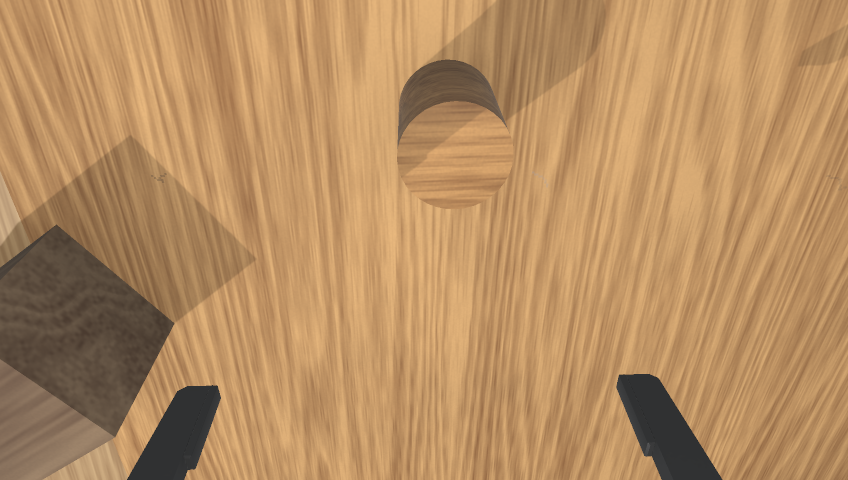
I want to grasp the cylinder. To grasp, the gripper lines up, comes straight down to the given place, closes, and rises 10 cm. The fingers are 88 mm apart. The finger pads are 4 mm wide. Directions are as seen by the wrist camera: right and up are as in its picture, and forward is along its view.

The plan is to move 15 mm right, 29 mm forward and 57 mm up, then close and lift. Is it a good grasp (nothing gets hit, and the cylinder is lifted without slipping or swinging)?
Yes
